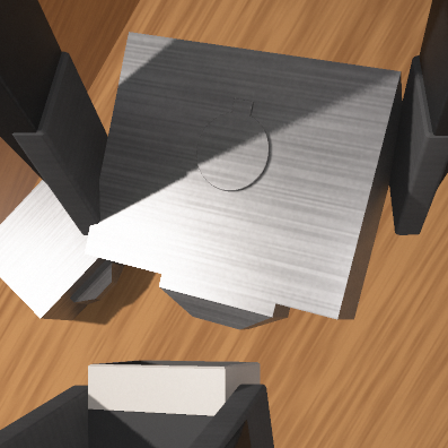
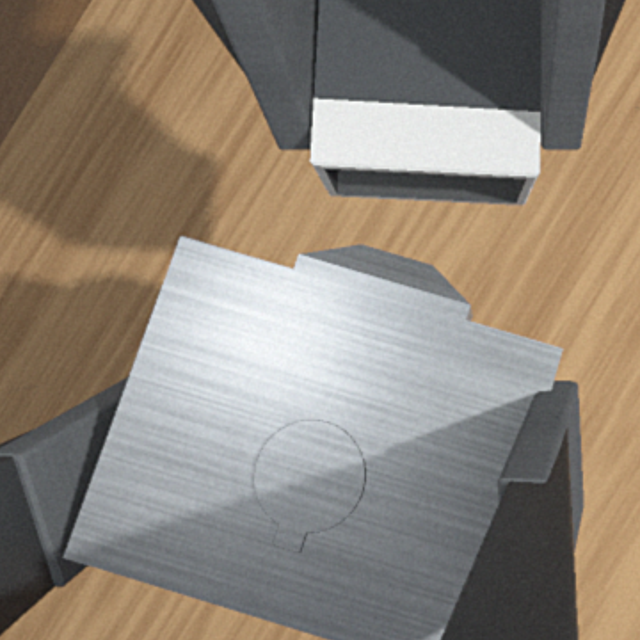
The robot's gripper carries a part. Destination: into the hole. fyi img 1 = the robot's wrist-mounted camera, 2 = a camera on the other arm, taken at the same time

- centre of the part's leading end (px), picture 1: (220, 323)
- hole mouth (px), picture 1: (176, 363)
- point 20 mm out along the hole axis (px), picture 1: (176, 266)
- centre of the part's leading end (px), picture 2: (399, 258)
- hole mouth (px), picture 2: (427, 187)
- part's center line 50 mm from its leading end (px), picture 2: (298, 573)
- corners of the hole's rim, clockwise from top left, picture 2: (323, 168), (526, 178), (516, 203), (337, 194)
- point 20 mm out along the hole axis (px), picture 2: (421, 325)
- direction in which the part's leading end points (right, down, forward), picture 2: [0.28, -0.95, 0.13]
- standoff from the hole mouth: 8.5 mm
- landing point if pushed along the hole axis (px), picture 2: (401, 205)
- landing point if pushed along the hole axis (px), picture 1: (221, 360)
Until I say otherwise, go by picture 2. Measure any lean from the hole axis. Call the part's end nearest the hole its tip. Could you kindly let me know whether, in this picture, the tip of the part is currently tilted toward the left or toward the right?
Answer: The tip is tilted toward the right.
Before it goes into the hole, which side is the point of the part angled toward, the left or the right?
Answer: It's angled toward the right.
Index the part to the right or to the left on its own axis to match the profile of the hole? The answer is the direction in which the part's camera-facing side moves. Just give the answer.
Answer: right
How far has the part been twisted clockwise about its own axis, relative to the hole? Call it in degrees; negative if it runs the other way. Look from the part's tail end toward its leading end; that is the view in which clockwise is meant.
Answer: -5
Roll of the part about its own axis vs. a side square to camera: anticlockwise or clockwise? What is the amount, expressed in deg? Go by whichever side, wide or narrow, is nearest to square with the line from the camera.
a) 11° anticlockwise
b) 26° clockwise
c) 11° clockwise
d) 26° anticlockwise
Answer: a
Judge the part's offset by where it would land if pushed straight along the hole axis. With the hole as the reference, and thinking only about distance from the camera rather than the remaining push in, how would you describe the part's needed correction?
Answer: Closer to the camera
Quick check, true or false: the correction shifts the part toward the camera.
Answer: True
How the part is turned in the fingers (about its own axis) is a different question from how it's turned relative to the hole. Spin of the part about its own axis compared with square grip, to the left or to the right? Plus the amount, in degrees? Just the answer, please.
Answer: right, 15°
